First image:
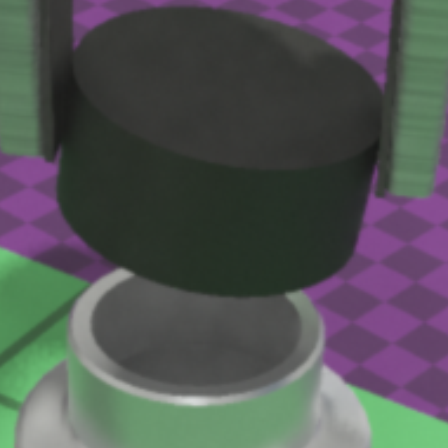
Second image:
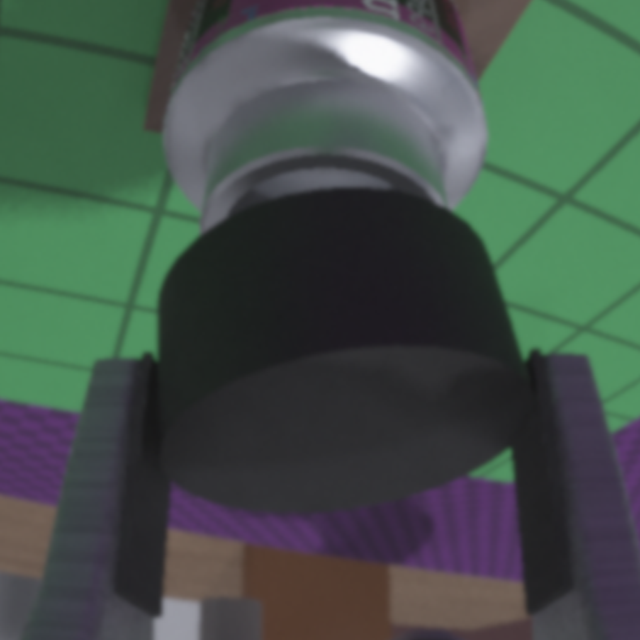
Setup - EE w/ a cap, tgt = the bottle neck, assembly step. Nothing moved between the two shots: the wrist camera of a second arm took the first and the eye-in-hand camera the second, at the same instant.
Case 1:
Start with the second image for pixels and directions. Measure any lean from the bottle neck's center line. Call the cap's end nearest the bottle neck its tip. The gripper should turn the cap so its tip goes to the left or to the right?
So the tip goes to the right.
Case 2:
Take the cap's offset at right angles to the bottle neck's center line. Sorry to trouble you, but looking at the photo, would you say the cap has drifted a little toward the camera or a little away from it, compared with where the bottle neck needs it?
toward
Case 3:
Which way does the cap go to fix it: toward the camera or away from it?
Away from the camera, 6 mm.
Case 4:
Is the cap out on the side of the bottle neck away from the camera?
No
